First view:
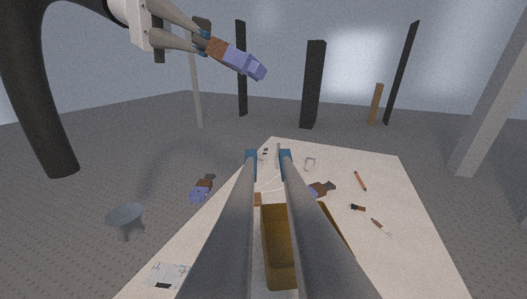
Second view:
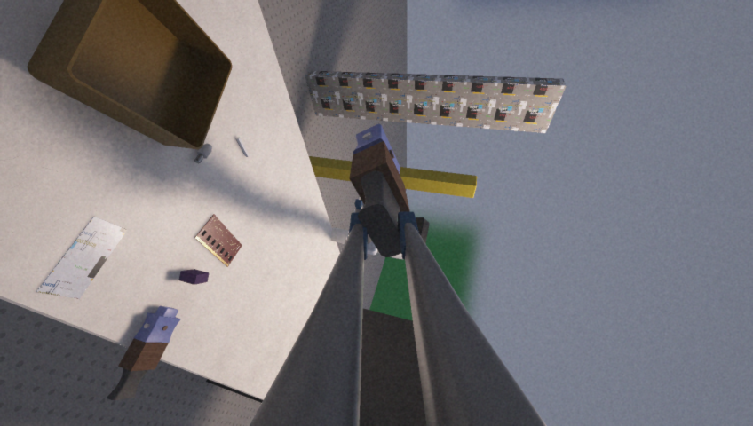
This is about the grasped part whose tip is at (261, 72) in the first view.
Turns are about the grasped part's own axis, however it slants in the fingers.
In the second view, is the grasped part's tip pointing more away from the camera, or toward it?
Away
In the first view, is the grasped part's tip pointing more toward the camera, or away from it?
Toward
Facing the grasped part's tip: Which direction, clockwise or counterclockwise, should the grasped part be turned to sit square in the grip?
Counterclockwise
